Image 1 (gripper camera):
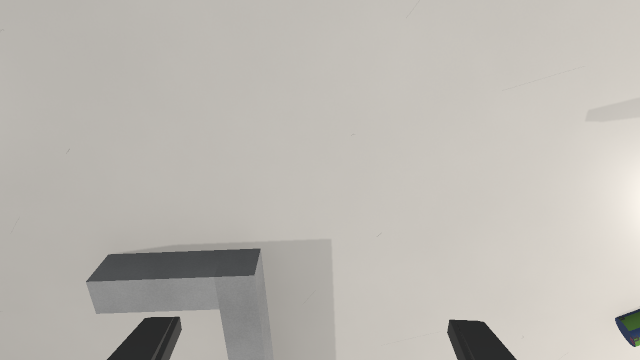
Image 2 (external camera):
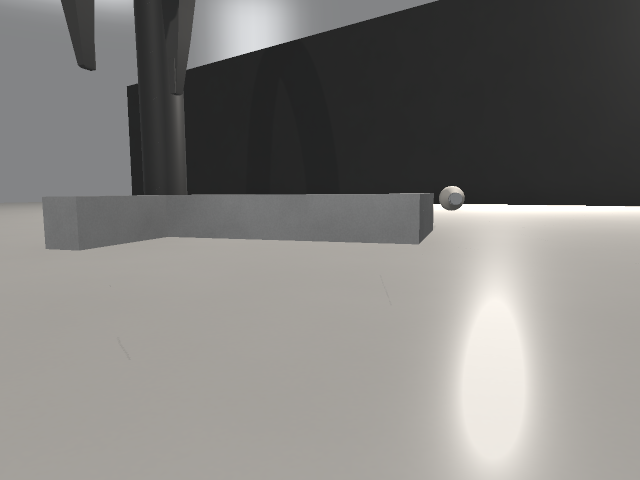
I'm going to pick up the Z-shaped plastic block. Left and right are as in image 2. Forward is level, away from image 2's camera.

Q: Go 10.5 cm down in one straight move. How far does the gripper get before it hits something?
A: About 9.8 cm
